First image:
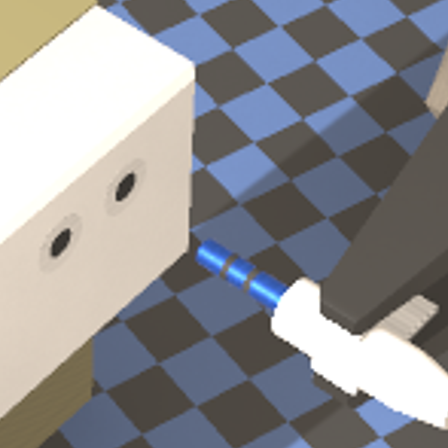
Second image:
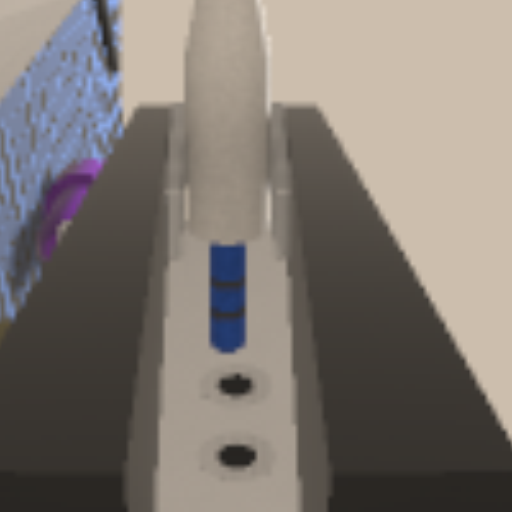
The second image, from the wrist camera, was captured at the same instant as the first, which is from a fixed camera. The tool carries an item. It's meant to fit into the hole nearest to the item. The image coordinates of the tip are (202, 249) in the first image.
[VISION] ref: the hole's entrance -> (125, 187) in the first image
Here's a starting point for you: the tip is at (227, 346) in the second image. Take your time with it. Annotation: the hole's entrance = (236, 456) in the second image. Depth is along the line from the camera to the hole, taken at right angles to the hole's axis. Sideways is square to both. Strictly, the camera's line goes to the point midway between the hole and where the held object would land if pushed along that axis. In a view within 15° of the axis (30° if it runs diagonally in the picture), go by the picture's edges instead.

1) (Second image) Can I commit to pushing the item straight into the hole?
Not yet. Move the item 1.0 mm right and 1.0 mm closer to the camera. Then push it straight in.
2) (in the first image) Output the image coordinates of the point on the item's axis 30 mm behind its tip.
(398, 373)
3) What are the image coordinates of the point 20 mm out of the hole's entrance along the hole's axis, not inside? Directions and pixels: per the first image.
(249, 265)
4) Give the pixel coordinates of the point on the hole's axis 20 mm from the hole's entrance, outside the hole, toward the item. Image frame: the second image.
(237, 295)
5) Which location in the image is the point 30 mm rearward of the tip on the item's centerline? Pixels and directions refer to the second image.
(227, 68)
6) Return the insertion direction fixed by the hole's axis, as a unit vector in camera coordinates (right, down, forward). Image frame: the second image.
[0.00, 0.88, 0.48]
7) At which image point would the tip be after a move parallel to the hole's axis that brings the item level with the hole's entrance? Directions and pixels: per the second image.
(227, 450)
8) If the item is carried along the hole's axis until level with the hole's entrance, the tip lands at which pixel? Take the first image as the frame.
(120, 196)
